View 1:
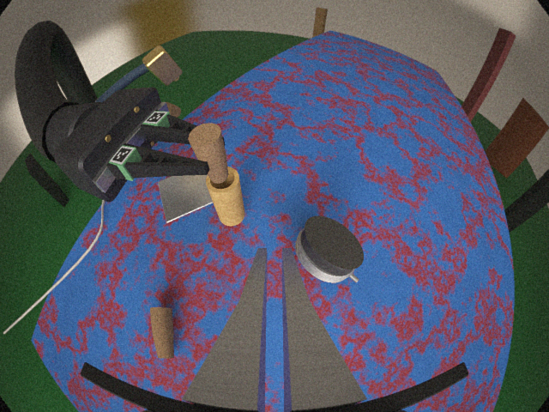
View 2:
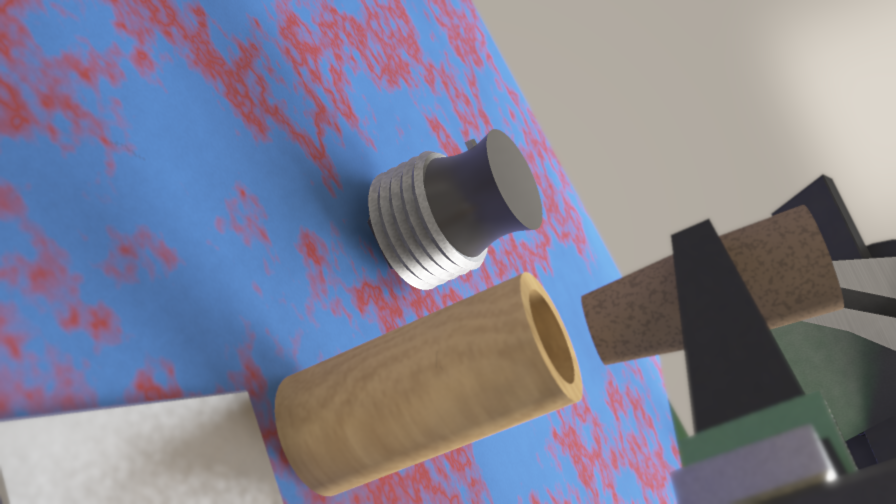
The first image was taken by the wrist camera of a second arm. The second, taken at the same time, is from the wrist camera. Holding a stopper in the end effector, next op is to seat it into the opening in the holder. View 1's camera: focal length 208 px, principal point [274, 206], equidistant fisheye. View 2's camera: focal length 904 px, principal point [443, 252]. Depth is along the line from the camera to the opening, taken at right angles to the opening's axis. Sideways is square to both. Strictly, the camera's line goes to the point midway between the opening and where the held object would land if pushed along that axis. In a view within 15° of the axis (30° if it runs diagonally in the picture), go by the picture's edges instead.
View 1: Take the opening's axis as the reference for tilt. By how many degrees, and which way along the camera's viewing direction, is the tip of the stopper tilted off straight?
5° away from the camera
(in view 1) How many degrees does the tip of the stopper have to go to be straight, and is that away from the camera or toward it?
5°, toward the camera
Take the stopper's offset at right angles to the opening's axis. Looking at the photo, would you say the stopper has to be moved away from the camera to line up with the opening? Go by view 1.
Yes
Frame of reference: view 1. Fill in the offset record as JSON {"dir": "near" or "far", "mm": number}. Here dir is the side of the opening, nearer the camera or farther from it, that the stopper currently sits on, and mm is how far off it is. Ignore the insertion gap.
{"dir": "near", "mm": 2.2}
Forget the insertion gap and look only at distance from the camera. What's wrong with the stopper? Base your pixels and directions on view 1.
Too close to the camera.
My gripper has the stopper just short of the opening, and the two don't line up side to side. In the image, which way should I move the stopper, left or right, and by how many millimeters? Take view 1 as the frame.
Right, 1.5 mm
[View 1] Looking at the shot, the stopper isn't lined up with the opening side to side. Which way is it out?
Left
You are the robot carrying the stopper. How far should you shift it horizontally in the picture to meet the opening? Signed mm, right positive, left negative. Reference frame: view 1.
+1.5 mm
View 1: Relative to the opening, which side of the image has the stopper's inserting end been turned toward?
Right
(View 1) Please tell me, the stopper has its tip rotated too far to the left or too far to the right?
Too far to the right.
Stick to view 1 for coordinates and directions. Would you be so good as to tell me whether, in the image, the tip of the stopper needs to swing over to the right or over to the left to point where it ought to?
It needs to swing 3° over to the left.
